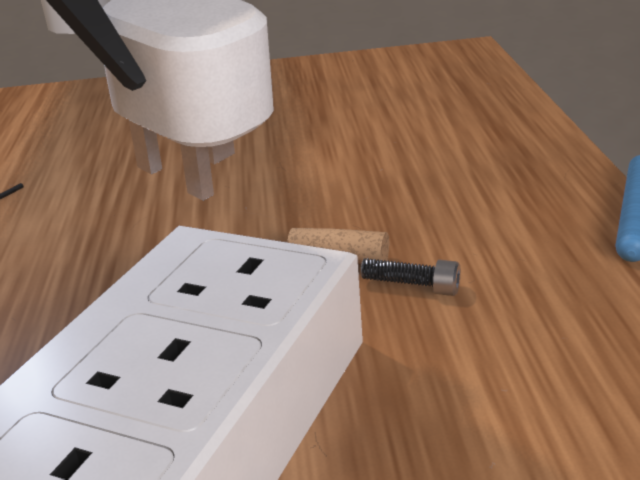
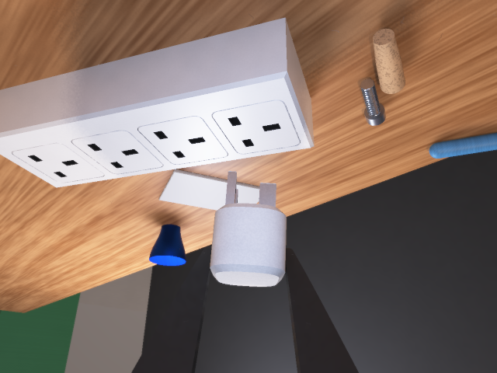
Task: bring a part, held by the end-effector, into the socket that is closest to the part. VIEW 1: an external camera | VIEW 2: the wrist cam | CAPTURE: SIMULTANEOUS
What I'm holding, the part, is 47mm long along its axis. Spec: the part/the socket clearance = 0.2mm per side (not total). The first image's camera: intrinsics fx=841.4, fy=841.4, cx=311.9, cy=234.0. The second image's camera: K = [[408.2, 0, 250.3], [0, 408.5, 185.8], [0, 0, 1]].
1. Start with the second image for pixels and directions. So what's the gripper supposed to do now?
Tilt the part's tail end 2° right and 5° closer to the camera, pivoting on its tip. Twist it 19° counterclockwise, as seen from its tail end. Shift the part 2.5 mm right and 6.7 mm farther from the camera. Then guide it straight in.
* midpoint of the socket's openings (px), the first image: (238,278)
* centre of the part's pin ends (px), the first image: (200,168)
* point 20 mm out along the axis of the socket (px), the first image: (230,220)
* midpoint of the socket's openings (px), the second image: (258,129)
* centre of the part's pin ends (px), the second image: (252,183)
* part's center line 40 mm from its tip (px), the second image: (248,265)
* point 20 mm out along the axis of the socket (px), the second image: (257,161)
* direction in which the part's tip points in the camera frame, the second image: [0.06, -0.93, 0.37]
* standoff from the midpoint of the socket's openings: 36.1 mm
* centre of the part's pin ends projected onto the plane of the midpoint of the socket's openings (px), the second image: (253,122)
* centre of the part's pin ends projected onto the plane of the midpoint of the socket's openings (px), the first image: (217,275)
